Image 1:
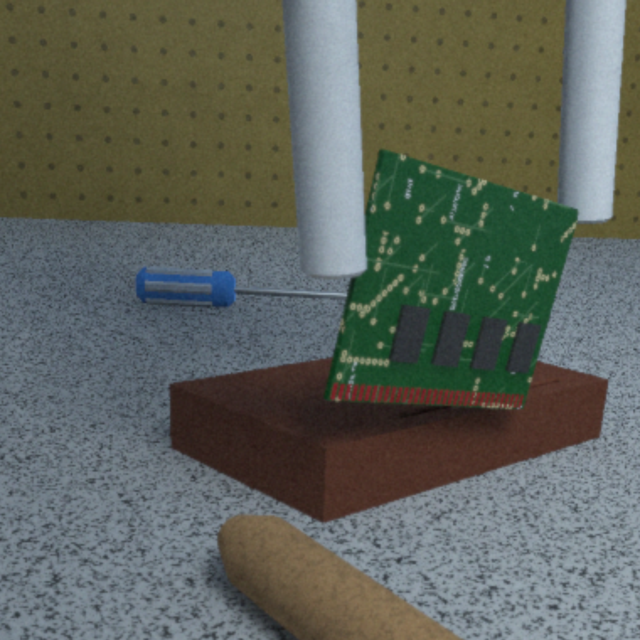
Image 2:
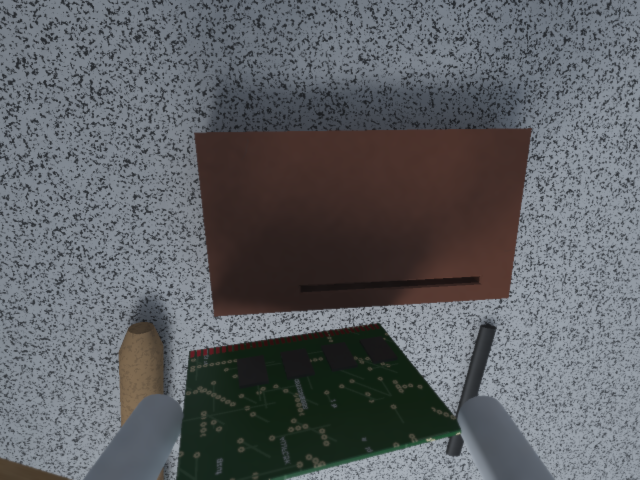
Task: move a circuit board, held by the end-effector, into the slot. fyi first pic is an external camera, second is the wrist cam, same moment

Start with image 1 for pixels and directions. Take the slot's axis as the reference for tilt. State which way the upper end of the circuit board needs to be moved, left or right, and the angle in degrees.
Left, 9 degrees

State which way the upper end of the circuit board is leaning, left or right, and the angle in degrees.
Right, 9 degrees

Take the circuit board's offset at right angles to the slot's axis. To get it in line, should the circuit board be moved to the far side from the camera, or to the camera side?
To the far side from the camera, 39.8 mm.

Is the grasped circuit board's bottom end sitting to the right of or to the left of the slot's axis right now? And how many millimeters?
13.4 mm left

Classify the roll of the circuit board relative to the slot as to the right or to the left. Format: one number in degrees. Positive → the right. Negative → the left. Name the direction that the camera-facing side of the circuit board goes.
-1

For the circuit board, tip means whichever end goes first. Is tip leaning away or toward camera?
toward

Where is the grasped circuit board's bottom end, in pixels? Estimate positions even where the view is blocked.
[433, 404]

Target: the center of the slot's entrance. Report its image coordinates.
[487, 395]

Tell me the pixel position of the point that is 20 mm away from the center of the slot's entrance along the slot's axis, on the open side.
[494, 324]

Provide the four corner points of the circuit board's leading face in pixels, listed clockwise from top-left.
[328, 399], [515, 407], [519, 409], [332, 401]

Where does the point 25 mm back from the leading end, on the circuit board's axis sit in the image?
[460, 301]

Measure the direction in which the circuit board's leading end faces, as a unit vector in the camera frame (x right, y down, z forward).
[-0.23, 0.93, 0.29]

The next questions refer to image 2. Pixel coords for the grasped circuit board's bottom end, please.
[291, 337]

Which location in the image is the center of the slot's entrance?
[392, 284]

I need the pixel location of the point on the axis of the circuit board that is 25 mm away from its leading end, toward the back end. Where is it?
[307, 384]

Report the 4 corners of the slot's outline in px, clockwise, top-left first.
[301, 286], [479, 276], [478, 282], [301, 293]

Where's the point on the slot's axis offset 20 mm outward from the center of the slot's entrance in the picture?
[410, 308]

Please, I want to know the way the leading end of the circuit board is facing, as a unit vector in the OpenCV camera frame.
[-0.28, -0.31, 0.91]

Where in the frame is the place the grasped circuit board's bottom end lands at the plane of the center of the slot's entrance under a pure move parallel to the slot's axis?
[290, 327]

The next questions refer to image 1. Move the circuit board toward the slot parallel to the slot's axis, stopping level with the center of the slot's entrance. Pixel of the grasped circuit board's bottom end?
[431, 434]
